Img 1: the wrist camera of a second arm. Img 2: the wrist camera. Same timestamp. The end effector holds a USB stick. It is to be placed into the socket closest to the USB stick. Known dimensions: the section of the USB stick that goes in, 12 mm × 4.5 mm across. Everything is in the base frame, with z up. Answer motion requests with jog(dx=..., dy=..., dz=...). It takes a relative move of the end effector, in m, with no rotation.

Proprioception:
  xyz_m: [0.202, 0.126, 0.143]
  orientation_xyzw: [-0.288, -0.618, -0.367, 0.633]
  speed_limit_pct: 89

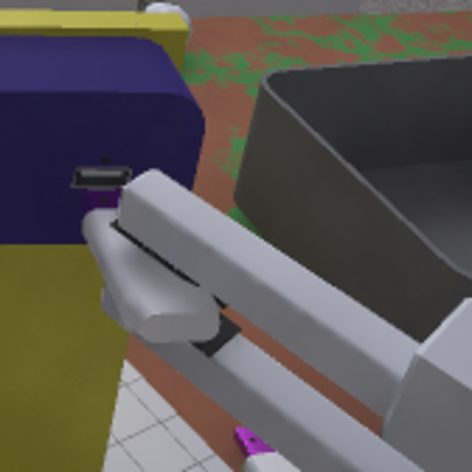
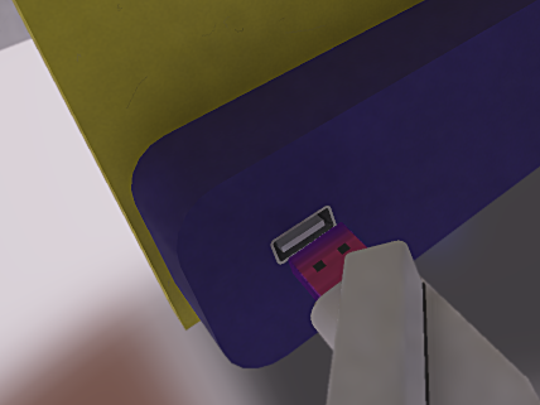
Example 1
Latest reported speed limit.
89%

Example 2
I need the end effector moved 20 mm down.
jog(dx=0.000, dy=0.000, dz=-0.020)
